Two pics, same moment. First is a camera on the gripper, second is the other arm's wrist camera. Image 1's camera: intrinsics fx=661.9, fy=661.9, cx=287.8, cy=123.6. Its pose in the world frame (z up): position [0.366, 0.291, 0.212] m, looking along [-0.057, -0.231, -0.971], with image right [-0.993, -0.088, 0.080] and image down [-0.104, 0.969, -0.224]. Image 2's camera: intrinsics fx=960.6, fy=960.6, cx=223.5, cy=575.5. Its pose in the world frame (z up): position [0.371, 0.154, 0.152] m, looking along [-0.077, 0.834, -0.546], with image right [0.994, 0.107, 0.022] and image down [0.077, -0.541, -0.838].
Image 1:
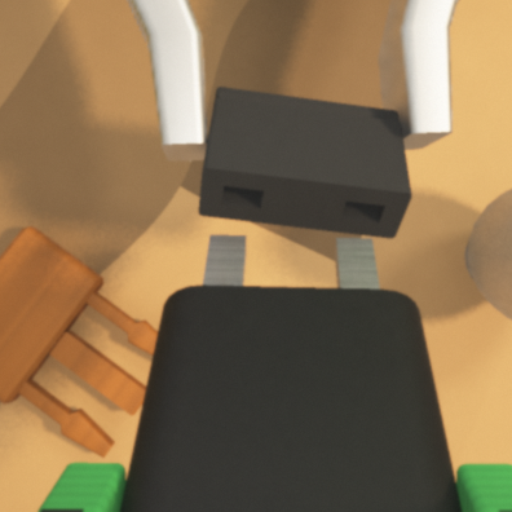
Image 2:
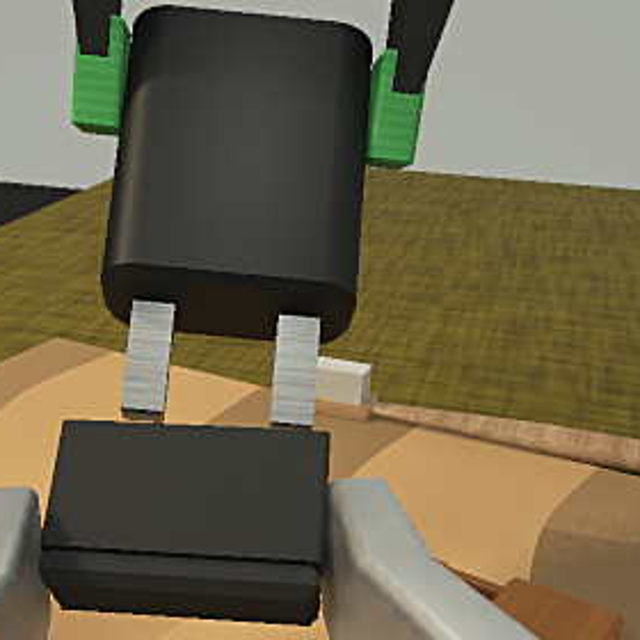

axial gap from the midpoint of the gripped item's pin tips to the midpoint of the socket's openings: 6.1 mm

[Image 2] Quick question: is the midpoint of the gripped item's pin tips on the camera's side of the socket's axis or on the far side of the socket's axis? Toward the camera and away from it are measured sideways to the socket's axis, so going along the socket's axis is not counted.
far side

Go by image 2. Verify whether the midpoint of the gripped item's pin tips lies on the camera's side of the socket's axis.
no
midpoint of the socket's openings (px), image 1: x=303, y=204
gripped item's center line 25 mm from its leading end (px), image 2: x=230, y=272
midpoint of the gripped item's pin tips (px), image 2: x=216, y=424
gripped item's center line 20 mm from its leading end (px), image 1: x=290, y=334

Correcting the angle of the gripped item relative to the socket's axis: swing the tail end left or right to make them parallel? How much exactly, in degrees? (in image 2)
right, 1 degree
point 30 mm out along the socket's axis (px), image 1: x=301, y=359
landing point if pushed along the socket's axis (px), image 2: x=211, y=460
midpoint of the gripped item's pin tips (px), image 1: x=290, y=243
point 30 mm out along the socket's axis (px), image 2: x=220, y=278
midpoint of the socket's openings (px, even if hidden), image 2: x=198, y=448
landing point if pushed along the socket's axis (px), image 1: x=291, y=216

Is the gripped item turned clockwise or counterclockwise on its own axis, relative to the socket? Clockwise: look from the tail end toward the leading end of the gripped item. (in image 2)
counterclockwise

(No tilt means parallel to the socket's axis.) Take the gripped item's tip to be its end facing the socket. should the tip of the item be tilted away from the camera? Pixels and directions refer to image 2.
no

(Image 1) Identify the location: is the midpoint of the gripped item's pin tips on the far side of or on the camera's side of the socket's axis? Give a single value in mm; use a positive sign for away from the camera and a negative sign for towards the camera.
+3.2

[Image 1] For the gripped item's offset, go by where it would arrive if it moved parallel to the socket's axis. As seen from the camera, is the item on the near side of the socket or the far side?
far

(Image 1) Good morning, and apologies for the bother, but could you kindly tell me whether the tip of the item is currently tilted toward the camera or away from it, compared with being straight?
Away
